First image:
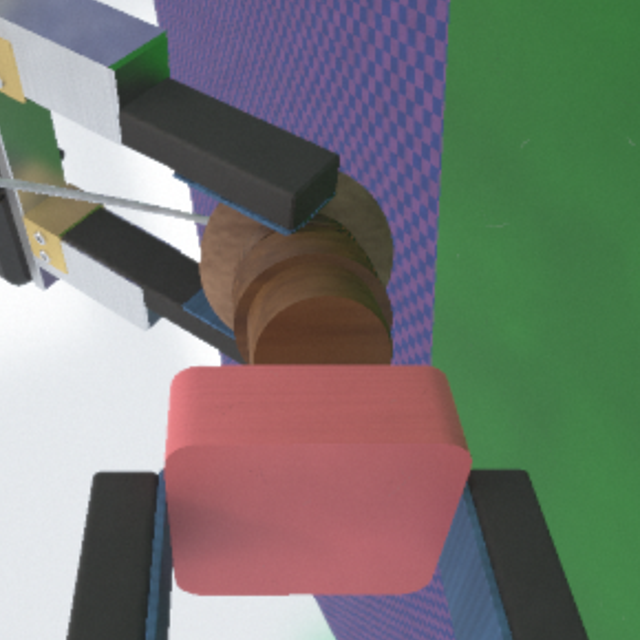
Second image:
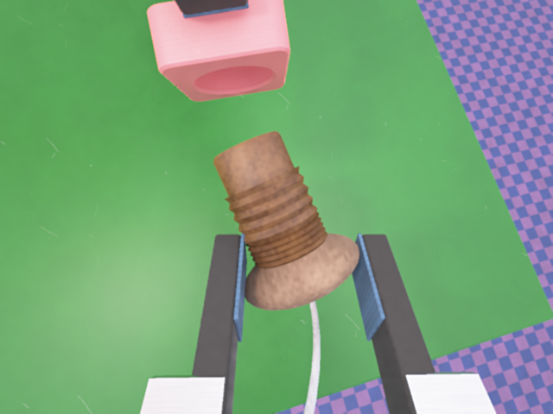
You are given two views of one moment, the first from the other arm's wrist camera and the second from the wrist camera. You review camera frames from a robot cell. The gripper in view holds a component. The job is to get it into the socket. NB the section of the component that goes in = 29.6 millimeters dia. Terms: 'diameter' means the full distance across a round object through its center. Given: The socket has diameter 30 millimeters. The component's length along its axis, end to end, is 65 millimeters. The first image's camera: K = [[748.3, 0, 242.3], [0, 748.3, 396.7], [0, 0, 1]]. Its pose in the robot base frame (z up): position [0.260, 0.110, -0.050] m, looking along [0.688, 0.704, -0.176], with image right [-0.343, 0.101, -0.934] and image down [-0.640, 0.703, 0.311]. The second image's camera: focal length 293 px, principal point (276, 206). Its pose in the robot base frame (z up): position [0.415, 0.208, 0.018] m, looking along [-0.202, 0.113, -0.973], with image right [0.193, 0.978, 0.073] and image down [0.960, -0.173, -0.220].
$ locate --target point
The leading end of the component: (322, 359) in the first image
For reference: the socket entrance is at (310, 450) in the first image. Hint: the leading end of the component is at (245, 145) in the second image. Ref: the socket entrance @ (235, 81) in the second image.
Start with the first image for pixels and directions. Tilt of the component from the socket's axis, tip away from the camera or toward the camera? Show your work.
Tip at (322, 359)
50 mm back along its center line: (298, 270)
If it were straight, that would be at (304, 226)
The difference has a component of 39.8 px away from the camera
At about 3.29 px/mm, that's 39.8 / 3.29 = 12.1 mm
Its back end leans asin(12.1 / 50) = 14° that way, so its tip points toward the camera
Final answer: toward
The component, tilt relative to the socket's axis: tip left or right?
right
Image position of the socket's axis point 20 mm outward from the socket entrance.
(303, 374)
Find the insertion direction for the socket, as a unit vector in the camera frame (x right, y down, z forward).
[0.01, 0.71, -0.71]
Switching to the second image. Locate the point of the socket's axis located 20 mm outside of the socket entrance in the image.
(244, 134)
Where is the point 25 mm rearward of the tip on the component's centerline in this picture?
(270, 201)
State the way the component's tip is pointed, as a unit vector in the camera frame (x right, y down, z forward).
[-0.40, -0.91, -0.11]
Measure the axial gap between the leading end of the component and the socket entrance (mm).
24.1 mm
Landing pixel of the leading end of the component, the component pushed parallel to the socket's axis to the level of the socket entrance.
(235, 85)
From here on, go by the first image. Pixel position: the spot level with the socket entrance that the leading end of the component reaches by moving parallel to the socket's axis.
(334, 448)
